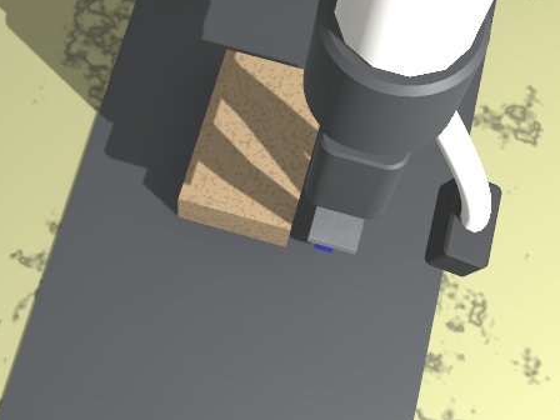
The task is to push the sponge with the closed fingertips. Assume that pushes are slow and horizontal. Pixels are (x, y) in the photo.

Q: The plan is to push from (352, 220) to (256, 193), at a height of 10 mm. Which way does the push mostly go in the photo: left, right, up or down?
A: left

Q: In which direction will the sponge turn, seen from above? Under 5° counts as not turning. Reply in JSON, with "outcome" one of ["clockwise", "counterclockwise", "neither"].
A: {"outcome": "clockwise"}
